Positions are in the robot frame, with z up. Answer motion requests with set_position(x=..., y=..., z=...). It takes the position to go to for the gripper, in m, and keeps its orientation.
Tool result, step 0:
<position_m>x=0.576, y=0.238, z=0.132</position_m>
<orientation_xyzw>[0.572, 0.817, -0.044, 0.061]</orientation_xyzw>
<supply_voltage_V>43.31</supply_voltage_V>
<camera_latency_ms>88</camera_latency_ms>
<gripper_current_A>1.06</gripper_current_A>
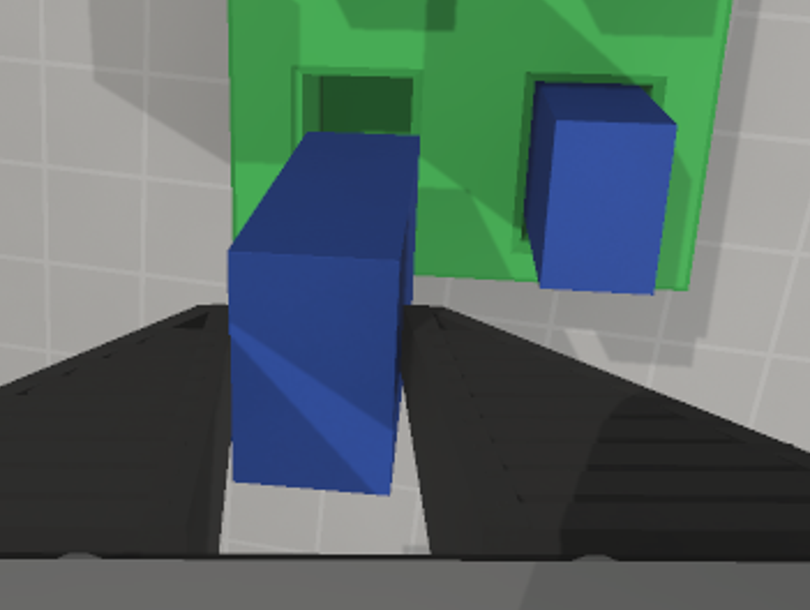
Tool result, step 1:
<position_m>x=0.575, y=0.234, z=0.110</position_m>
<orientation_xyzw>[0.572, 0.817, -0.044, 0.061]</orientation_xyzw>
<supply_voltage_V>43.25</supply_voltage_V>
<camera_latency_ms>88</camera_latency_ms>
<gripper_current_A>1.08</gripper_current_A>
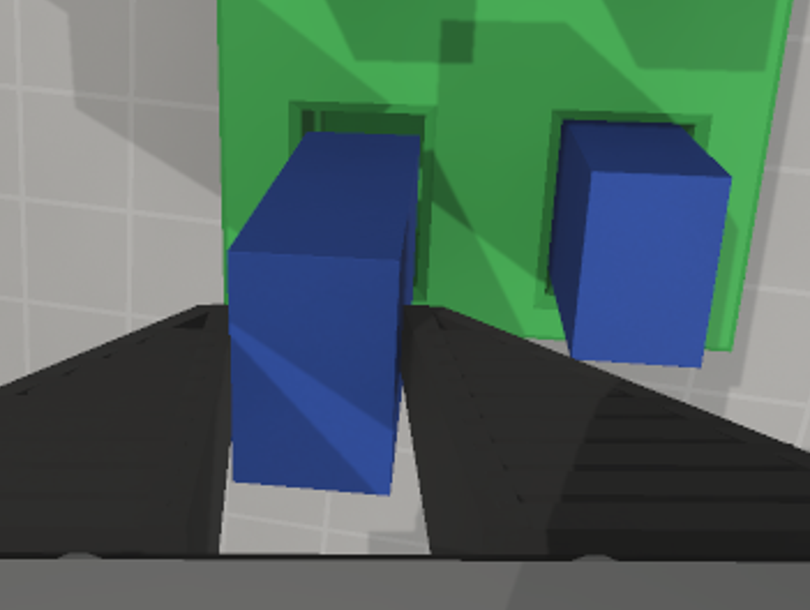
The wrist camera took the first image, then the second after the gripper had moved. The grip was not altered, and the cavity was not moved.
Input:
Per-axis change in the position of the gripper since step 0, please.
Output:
x=-0.001, y=-0.004, z=-0.022
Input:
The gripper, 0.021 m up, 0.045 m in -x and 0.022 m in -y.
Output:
set_position(x=0.530, y=0.212, z=0.131)
